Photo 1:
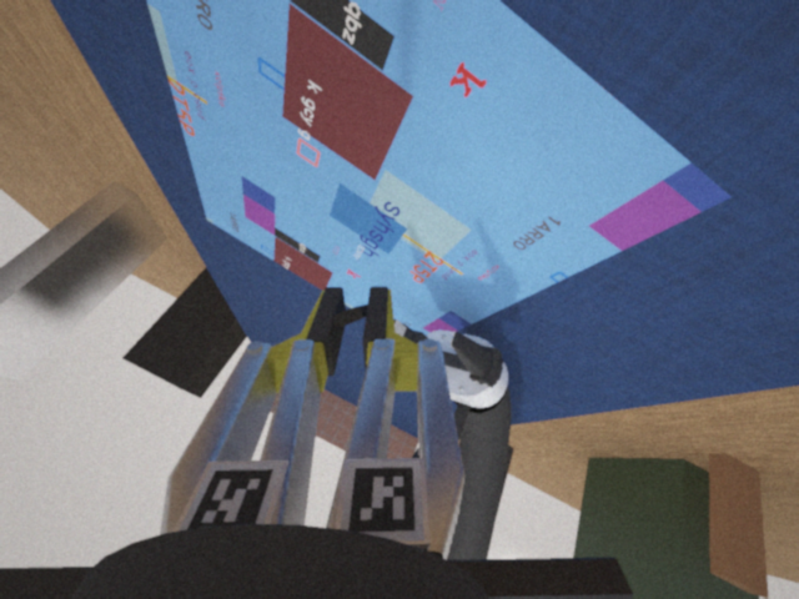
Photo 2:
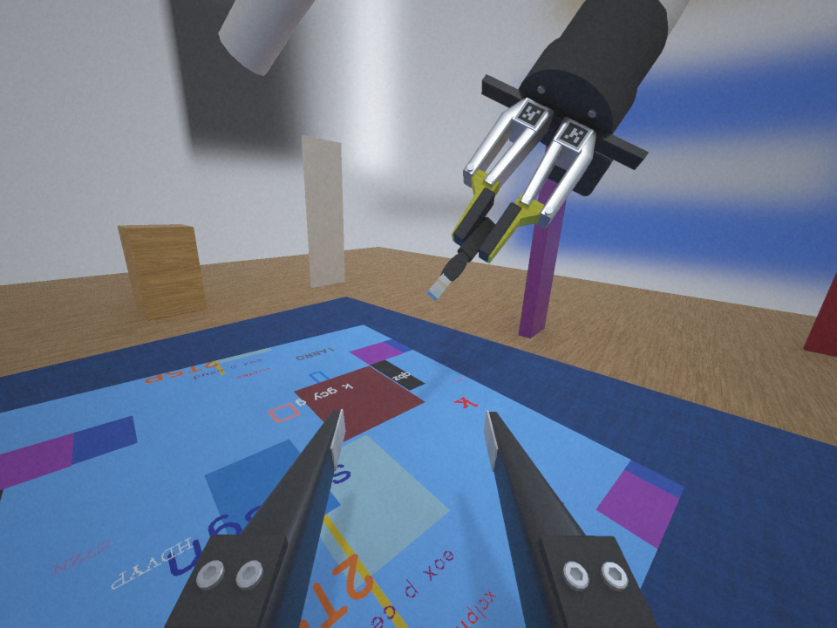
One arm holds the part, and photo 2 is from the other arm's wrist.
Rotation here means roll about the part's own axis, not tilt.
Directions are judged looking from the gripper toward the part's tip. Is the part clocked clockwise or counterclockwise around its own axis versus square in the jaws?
counterclockwise

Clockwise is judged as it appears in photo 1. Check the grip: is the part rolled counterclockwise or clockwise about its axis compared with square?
counterclockwise
